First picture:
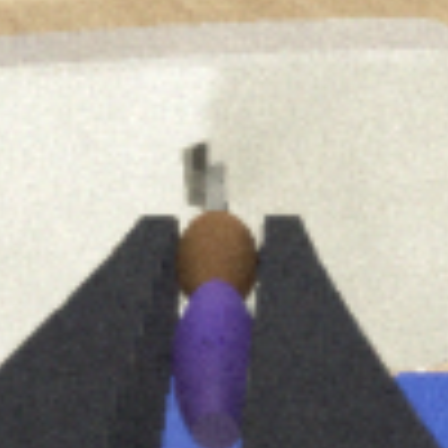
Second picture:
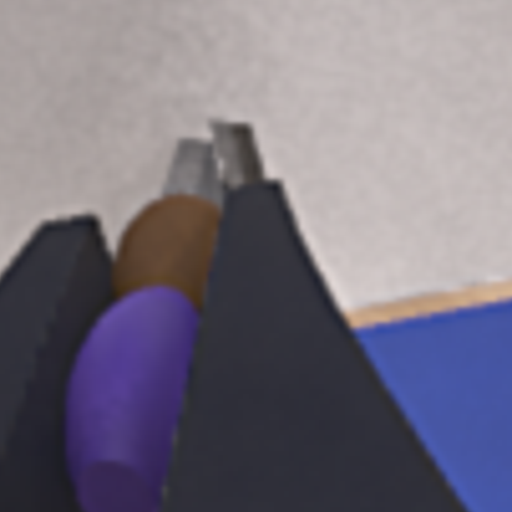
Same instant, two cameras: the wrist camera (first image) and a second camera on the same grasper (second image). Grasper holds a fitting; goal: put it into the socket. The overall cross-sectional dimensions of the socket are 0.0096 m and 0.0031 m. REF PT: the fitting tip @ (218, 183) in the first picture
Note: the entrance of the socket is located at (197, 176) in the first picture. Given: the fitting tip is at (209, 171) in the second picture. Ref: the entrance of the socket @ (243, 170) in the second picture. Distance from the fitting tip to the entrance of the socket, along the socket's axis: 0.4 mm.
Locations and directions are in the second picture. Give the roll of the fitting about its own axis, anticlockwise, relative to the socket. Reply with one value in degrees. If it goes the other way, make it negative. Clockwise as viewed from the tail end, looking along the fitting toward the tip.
-2

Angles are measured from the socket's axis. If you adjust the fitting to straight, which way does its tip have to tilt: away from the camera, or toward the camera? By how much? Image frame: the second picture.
Toward the camera, 3 degrees

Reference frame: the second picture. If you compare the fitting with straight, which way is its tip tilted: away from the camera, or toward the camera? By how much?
Away from the camera, 3 degrees

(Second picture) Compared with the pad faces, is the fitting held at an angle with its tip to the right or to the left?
right

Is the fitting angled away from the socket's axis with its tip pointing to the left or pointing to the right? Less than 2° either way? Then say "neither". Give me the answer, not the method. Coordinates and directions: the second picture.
right

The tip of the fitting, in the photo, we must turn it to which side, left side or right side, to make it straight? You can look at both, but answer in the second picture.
left
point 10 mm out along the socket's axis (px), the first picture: (188, 221)
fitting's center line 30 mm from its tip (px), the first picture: (216, 359)
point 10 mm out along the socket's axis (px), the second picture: (238, 242)
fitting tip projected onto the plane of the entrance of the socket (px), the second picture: (210, 168)
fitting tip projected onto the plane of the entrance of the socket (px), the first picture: (218, 181)

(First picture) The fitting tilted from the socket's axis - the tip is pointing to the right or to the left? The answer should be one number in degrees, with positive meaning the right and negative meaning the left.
-4

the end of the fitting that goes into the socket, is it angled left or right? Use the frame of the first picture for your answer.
left

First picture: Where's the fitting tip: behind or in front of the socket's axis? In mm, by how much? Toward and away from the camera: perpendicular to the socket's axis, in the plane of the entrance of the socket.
behind, 0.2 mm
